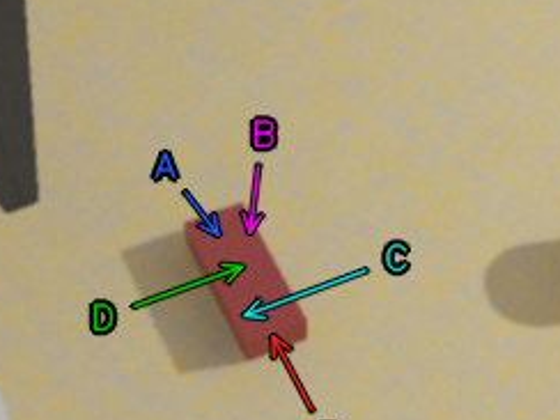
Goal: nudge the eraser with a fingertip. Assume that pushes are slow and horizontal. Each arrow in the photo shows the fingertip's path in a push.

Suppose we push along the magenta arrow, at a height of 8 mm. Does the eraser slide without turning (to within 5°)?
No.
